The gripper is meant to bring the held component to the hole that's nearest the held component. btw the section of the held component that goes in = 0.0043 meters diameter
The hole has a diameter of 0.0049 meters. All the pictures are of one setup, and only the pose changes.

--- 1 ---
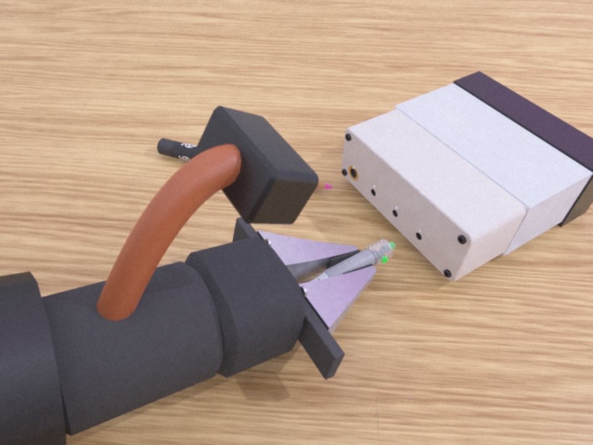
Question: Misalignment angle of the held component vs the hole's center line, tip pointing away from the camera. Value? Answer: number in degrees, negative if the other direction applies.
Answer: 0

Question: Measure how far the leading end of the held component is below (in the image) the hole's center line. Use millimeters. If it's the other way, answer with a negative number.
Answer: -3
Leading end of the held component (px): (393, 244)
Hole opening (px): (418, 236)
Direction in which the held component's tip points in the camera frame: [0.85, -0.39, 0.35]

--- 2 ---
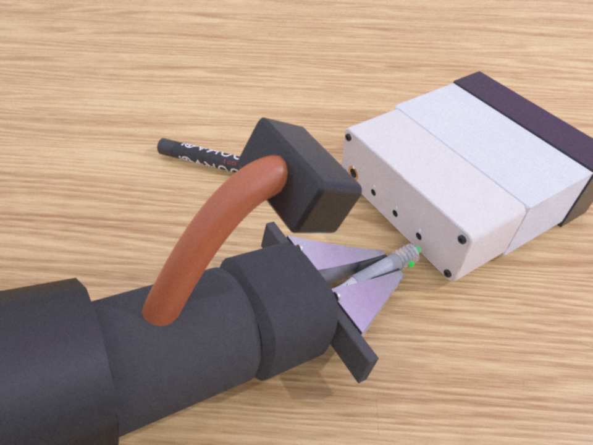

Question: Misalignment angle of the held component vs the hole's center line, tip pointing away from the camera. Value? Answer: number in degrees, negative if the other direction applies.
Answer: -1

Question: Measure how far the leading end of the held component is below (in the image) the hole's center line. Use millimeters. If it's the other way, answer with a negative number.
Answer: +7
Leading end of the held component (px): (419, 249)
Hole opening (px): (418, 236)
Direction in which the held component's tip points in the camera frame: [0.85, -0.40, 0.33]

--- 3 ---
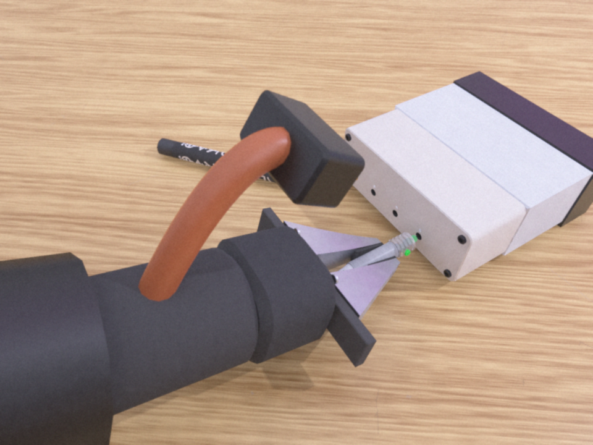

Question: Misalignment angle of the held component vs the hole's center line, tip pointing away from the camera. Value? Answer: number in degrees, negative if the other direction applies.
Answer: 0

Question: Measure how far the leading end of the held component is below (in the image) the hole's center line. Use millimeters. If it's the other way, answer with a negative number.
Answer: 0
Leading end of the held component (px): (415, 238)
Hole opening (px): (418, 236)
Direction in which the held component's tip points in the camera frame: [0.85, -0.38, 0.35]

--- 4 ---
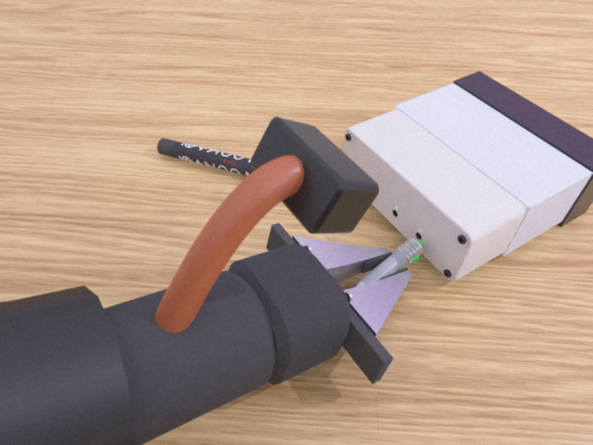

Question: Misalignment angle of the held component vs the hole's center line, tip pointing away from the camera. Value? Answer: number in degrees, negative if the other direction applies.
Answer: +1

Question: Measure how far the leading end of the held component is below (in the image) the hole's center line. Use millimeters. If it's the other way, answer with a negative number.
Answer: +4
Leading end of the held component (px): (420, 242)
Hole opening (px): (418, 236)
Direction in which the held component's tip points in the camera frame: [0.76, -0.52, 0.38]

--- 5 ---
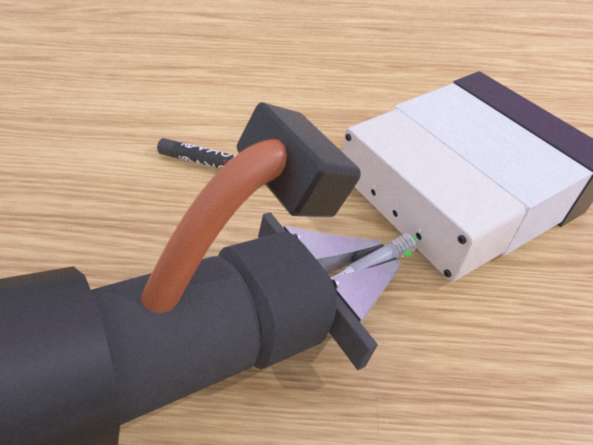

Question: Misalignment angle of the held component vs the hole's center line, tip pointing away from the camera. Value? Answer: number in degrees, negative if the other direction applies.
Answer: 0

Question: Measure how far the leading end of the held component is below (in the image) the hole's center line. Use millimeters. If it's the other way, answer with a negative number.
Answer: +1
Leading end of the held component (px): (415, 239)
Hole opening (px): (418, 236)
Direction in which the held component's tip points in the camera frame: [0.85, -0.39, 0.36]
